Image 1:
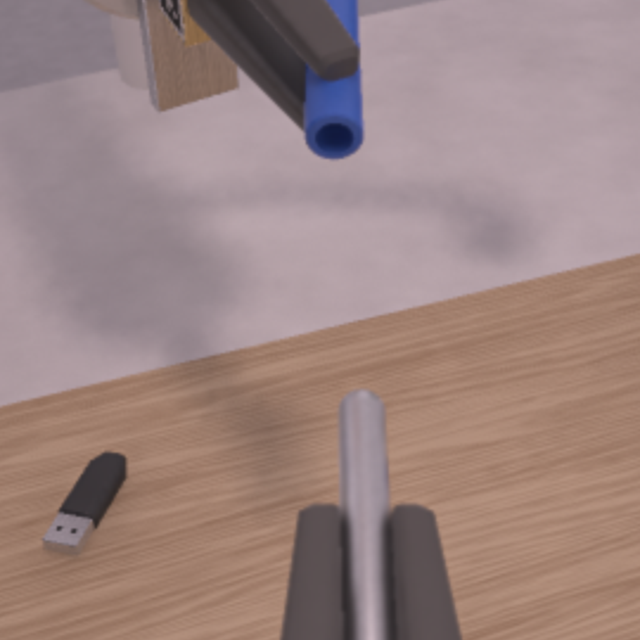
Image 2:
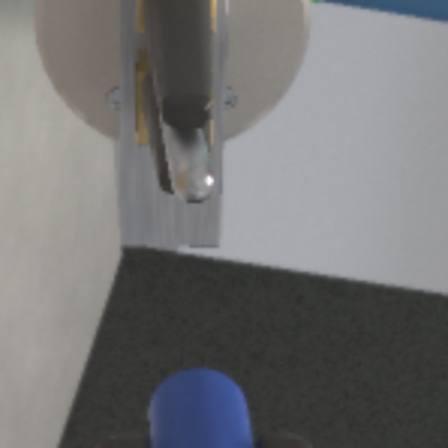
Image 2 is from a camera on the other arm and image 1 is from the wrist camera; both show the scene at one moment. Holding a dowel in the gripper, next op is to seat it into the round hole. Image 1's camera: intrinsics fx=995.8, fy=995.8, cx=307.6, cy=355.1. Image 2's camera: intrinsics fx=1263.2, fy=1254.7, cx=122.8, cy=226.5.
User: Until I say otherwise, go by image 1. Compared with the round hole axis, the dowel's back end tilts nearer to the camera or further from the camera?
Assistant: further

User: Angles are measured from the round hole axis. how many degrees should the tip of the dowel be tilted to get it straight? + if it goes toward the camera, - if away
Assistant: -1.7°

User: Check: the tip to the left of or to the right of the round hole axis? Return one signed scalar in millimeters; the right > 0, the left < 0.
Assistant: 3

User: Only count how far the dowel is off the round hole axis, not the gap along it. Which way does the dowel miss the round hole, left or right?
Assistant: right

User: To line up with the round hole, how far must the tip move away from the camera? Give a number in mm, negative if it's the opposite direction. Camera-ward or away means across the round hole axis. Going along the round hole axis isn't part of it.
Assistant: 3

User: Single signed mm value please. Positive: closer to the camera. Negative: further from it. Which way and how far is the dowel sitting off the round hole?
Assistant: 3
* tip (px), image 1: (361, 393)
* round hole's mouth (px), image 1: (334, 138)
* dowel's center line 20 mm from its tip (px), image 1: (365, 522)
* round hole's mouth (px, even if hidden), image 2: (197, 409)
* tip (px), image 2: (195, 189)
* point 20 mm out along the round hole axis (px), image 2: (188, 324)
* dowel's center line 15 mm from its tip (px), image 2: (187, 155)
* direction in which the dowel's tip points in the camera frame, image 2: [0.03, 0.39, -0.92]
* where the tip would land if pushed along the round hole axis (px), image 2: (223, 385)
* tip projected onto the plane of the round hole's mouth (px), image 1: (351, 126)
